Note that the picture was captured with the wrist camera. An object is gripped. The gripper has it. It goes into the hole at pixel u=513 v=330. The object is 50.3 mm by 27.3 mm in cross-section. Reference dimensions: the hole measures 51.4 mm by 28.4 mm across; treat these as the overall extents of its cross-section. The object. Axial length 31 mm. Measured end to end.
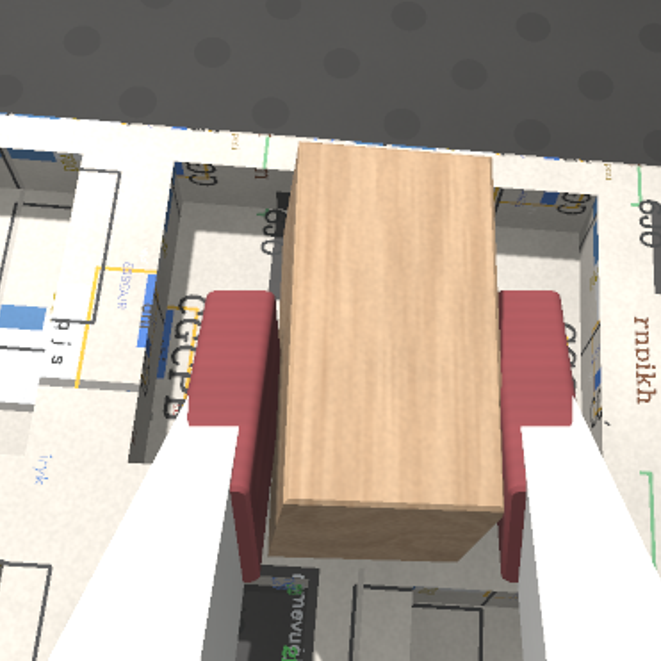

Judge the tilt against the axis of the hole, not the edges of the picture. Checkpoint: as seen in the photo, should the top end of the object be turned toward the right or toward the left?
left

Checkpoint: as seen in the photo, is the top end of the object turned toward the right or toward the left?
right

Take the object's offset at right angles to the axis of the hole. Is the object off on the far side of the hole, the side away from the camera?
No

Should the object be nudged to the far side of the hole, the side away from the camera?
Yes

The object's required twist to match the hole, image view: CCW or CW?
CW

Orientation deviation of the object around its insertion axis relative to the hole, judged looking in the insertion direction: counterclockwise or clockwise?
counterclockwise

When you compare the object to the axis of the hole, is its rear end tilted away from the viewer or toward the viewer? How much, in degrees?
3 degrees away

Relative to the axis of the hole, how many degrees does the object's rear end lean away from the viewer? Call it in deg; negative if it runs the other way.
+3
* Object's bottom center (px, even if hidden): [365, 392]
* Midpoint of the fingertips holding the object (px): [384, 337]
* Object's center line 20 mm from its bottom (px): [384, 345]
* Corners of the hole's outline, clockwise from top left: [432, 181], [597, 195], [603, 495], [417, 482]
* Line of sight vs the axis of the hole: 23 degrees
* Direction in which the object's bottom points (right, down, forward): [-0.16, 0.45, 0.88]
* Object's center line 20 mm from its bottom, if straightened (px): [371, 348]
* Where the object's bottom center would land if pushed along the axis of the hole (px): [364, 399]
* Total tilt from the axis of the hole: 5 degrees
